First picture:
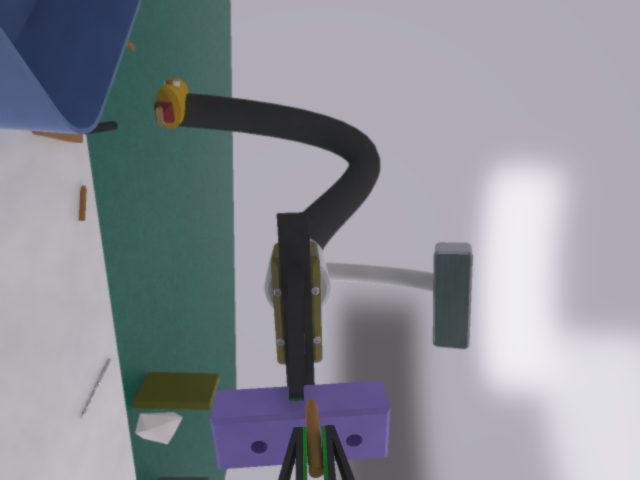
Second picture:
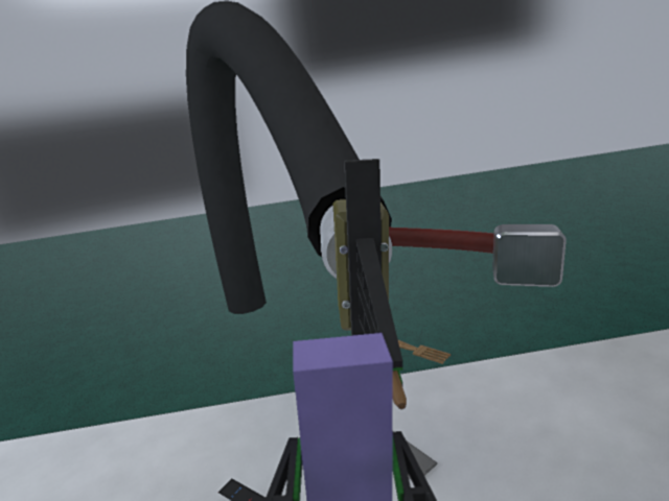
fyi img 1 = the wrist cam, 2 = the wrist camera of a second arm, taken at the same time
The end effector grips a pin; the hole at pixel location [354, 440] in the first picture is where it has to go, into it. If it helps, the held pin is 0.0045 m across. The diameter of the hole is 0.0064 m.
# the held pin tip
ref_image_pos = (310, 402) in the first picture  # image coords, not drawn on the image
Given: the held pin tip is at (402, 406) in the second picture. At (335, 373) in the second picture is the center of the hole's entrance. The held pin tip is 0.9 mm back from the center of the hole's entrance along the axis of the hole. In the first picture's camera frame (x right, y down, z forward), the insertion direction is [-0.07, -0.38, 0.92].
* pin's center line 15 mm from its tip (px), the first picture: (313, 435)
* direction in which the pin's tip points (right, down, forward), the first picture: [-0.09, -0.37, 0.93]
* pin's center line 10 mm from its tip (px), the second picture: (395, 386)
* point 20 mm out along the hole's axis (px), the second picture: (330, 338)
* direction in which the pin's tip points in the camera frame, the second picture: [0.09, 0.38, -0.92]
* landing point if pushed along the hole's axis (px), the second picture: (402, 408)
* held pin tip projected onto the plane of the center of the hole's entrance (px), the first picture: (310, 400)

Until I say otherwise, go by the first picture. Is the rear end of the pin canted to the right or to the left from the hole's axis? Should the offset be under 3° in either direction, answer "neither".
neither

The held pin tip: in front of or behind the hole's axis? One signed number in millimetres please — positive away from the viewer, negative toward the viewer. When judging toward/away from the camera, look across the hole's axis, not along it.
-22.2

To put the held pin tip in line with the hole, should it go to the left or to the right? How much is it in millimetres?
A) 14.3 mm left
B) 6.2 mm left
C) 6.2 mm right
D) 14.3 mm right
D

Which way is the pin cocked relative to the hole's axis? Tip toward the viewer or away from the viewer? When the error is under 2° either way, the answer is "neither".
neither

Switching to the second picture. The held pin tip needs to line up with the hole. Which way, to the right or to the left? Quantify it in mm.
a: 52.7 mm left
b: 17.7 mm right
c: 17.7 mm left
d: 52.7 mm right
c
